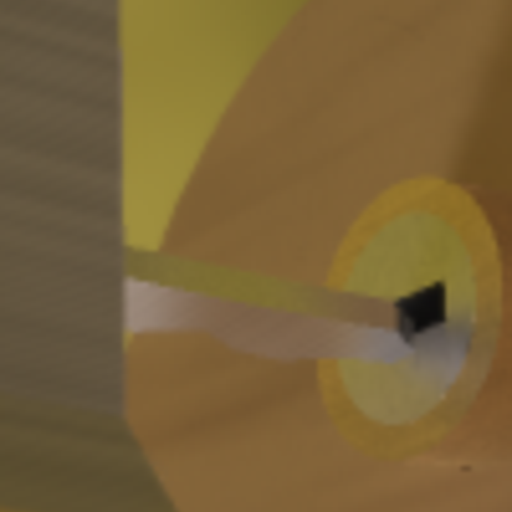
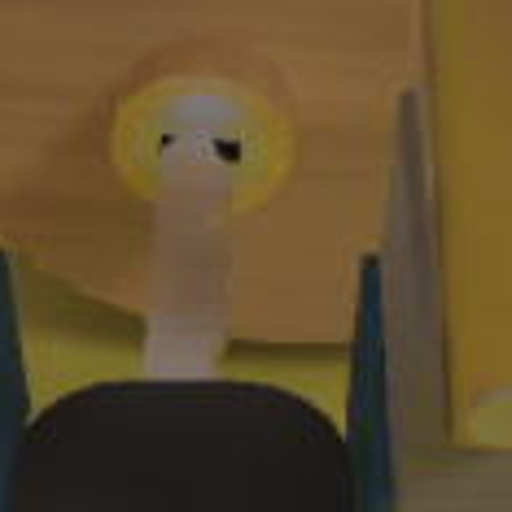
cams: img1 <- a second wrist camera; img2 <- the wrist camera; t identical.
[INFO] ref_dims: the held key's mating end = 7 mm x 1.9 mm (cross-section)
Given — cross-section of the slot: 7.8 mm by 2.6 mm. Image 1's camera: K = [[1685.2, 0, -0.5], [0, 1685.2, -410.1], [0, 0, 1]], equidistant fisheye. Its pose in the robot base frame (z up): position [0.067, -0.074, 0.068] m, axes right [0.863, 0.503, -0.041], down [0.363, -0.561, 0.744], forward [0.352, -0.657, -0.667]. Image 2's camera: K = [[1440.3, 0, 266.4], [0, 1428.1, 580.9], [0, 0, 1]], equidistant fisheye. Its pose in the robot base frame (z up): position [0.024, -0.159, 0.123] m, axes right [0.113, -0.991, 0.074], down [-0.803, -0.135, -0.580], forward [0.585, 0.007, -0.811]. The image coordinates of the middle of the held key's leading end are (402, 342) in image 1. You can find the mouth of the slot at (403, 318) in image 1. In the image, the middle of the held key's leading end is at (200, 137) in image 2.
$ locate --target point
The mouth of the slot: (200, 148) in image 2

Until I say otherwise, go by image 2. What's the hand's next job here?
Tilt the held key's tail end 4° to the left and 3° toward the viewer, pivoting on its tip. Turn it 3° clockwise, as seen from its tail end. Shift the held key 1.6 mm away from the viewer. Then push it straight in.
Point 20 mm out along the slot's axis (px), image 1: (114, 270)
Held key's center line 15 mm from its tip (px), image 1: (181, 301)
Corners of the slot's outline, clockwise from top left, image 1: (362, 315), (444, 278), (447, 320), (364, 355)
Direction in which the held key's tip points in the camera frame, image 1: [0.91, 0.34, 0.24]
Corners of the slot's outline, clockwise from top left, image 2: (161, 134), (241, 141), (240, 162), (160, 155)
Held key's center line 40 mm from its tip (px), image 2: (181, 467)
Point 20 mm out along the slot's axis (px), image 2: (178, 285)
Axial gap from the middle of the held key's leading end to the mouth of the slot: 0.3 mm
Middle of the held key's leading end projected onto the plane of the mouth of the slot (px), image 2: (200, 135)
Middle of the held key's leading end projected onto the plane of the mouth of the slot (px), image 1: (405, 343)
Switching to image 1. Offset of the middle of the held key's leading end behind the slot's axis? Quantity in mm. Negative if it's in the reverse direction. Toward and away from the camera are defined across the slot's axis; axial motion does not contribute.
-0.6
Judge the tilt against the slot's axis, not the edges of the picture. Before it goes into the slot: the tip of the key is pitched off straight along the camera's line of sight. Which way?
Toward the lens
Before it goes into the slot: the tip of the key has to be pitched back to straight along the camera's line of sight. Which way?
Away from the lens
